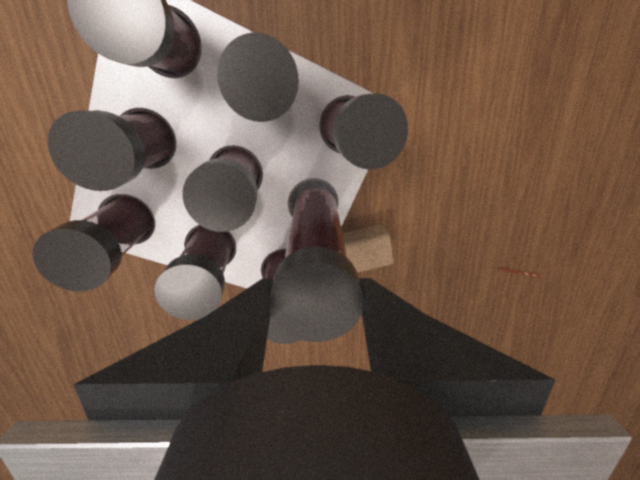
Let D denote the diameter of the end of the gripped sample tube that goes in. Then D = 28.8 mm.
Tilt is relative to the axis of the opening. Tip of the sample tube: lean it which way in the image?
Left

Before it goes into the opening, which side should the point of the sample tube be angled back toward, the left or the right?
It should be angled back toward the left.
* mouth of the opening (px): (313, 203)
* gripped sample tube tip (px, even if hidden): (315, 208)
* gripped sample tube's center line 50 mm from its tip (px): (316, 236)
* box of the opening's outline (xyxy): [290, 180, 335, 224]
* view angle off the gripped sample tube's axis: 18.1°
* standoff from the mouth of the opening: 0.9 cm
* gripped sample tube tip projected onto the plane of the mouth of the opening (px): (314, 204)
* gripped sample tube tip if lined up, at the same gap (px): (314, 207)
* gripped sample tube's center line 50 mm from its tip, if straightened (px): (326, 235)
